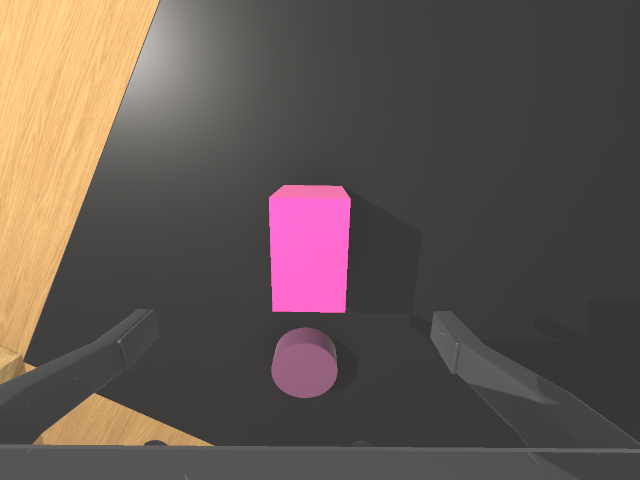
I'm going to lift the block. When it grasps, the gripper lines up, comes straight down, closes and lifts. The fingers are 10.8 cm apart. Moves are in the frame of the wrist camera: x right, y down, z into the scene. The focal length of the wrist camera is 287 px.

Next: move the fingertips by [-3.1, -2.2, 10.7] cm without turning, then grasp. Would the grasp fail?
Yes.
